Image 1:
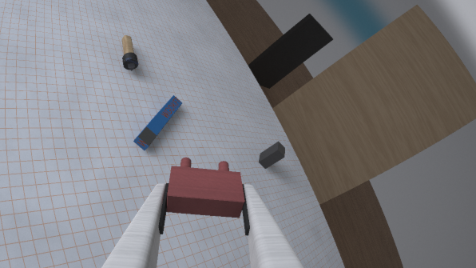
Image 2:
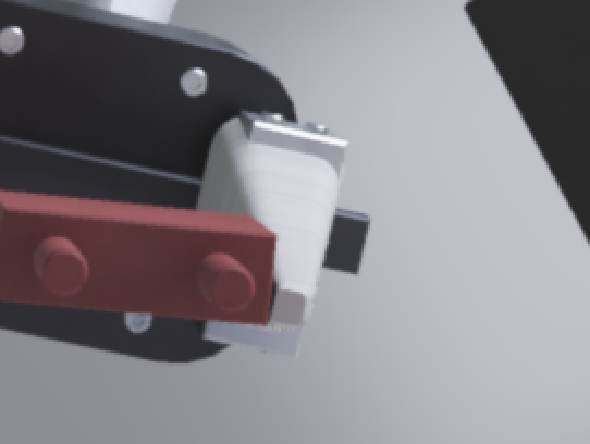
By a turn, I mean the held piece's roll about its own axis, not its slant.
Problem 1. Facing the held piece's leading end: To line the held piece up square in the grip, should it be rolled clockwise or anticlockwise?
Clockwise

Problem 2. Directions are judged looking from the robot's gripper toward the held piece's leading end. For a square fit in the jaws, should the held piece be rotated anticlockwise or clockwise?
Anticlockwise
